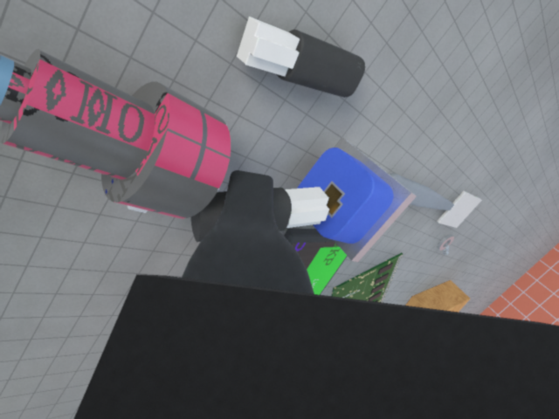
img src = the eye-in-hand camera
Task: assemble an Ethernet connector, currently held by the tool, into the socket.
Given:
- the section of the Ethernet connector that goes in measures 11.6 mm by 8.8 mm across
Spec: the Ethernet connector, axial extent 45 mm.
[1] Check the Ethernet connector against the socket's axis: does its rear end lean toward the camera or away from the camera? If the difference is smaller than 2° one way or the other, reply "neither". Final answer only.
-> away
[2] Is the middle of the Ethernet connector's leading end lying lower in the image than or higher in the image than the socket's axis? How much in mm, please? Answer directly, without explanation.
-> lower, 2.6 mm
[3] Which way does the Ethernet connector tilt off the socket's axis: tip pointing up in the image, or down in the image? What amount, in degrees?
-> up, 22°
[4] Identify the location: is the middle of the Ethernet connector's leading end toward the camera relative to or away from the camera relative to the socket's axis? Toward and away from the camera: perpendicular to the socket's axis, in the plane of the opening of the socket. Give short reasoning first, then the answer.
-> Tip at (320, 205), socket at (327, 200)
Gap along the axis ≈ 8.3 mm
Pushed straight in, it lands at (332, 210)
Its miss has a component of 8.2 px toward the camera
Scale that way ≈ 2.14 px/mm
Offset = 8.2 / 2.14 = 3.8 mm
Final answer: toward
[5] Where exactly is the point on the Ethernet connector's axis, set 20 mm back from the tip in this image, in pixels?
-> (269, 210)
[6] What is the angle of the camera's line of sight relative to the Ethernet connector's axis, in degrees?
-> 58°
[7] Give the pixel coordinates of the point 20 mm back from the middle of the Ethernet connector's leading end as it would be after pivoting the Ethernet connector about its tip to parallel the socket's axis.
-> (284, 192)
